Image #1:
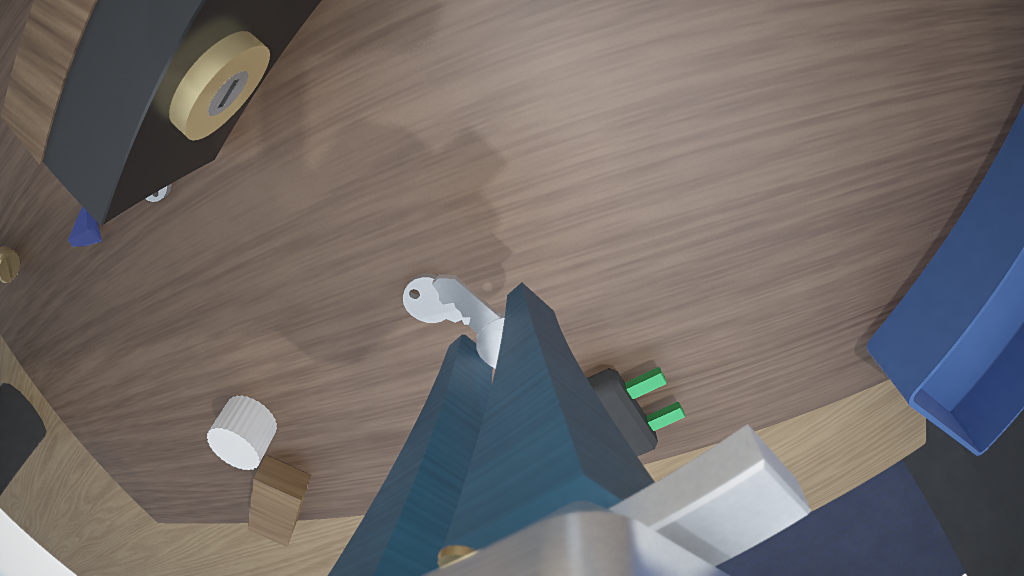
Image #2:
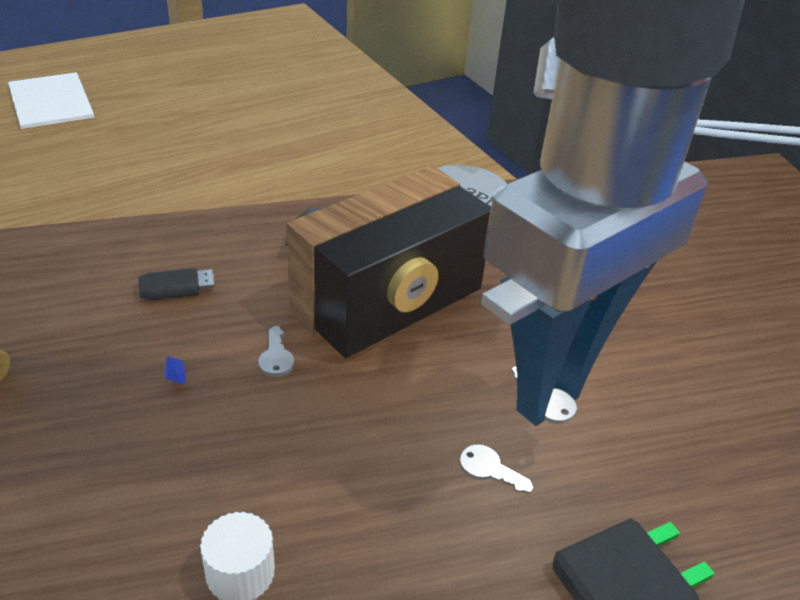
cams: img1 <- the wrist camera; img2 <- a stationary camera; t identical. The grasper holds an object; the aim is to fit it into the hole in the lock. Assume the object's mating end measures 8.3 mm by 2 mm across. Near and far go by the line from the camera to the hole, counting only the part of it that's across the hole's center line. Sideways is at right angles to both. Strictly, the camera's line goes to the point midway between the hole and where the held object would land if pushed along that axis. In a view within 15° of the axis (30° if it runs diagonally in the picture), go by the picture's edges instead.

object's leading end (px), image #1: [435, 279]
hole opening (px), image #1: [228, 93]
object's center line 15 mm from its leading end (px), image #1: [477, 314]
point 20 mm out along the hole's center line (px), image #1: [281, 141]
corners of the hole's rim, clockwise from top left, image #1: [233, 80], [239, 78], [223, 106], [217, 108]
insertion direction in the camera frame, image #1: [-0.71, -0.63, -0.33]
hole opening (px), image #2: [416, 288]
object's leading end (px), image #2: [513, 368]
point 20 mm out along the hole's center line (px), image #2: [441, 308]
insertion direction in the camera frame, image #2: [-0.63, -0.53, 0.56]
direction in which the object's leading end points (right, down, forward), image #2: [-0.61, -0.57, 0.55]
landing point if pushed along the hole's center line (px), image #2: [415, 288]
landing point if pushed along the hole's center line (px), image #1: [226, 96]
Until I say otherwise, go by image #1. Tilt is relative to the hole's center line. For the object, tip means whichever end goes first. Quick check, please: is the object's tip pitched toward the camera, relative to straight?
Yes
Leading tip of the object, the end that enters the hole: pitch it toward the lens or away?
Away
